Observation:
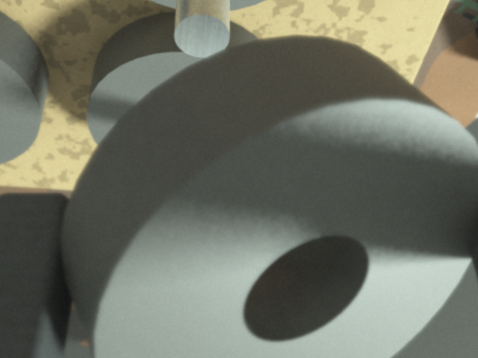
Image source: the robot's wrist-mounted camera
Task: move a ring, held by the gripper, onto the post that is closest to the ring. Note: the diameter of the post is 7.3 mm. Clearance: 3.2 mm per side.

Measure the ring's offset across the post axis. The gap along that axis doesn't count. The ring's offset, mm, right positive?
6.0 mm
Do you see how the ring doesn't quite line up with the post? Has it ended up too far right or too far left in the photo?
It's ended up too far right.
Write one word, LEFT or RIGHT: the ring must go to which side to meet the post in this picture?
LEFT
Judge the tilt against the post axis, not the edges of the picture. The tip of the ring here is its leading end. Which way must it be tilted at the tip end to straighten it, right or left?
right
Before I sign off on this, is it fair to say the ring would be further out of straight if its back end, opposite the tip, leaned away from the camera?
No
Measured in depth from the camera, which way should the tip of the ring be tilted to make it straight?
Toward the camera
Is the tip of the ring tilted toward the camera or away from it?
away
